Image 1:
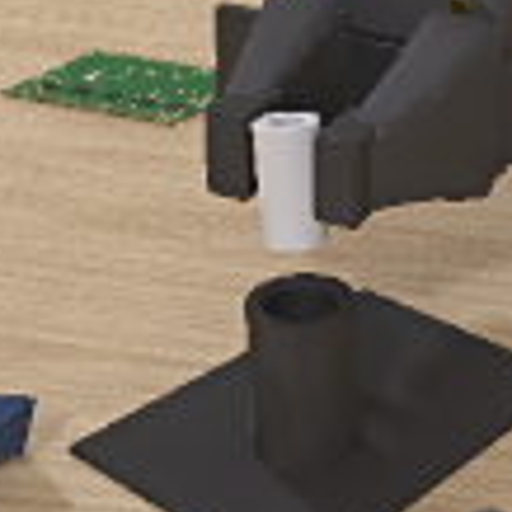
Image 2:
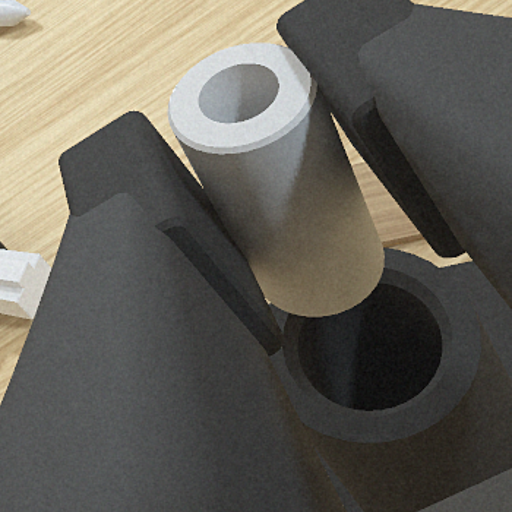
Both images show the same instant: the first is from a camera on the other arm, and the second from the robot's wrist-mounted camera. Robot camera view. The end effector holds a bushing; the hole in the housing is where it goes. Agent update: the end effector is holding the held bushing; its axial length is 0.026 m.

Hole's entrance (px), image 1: (301, 299)
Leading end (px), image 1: (297, 239)
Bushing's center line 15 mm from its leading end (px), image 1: (290, 171)
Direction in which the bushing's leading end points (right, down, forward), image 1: [0.02, 0.94, 0.34]
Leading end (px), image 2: (314, 258)
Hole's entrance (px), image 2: (362, 336)
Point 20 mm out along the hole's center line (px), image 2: (294, 230)
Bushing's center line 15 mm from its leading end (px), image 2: (273, 168)
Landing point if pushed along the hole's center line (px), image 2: (362, 333)
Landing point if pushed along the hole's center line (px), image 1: (299, 299)
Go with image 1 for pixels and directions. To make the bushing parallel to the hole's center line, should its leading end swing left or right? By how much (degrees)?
3° left
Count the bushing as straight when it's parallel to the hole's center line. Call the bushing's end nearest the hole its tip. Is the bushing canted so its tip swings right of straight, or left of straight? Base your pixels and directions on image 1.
Right
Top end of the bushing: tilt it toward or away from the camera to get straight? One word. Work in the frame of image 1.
toward
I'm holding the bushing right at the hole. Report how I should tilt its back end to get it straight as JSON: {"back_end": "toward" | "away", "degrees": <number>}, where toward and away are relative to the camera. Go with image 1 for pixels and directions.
{"back_end": "toward", "degrees": 5}
